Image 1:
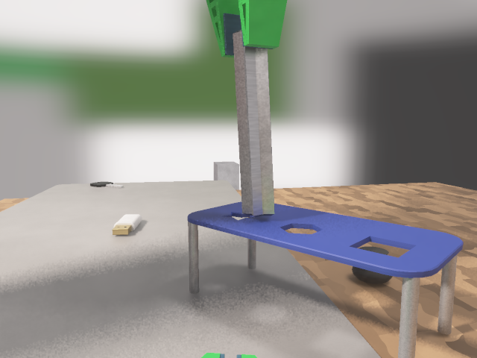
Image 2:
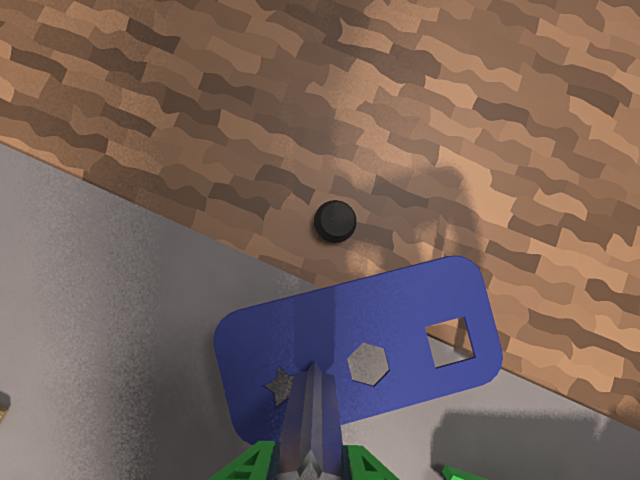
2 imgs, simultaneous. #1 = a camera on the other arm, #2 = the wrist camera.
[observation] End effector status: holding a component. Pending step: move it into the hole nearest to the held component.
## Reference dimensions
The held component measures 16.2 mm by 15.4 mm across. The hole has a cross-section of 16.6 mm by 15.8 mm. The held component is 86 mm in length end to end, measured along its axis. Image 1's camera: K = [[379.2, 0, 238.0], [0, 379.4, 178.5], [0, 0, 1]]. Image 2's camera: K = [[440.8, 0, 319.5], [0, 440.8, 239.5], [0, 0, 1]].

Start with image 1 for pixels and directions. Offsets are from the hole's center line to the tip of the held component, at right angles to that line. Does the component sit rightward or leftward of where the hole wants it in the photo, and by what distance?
Rightward, 9.7 mm
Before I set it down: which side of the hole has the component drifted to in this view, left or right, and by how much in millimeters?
Right, 9.7 millimeters
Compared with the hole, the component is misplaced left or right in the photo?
Right
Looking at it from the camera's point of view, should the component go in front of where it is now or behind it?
behind
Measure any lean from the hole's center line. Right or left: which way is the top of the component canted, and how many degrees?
Left, 3 degrees
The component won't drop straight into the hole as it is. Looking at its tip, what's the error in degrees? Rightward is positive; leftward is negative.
+3°
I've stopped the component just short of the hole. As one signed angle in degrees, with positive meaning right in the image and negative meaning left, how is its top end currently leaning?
-3°
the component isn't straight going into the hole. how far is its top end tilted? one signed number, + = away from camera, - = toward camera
+3°
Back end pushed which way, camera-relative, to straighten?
Toward the camera.
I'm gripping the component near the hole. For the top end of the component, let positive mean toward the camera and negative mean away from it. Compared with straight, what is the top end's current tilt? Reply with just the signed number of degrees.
-3
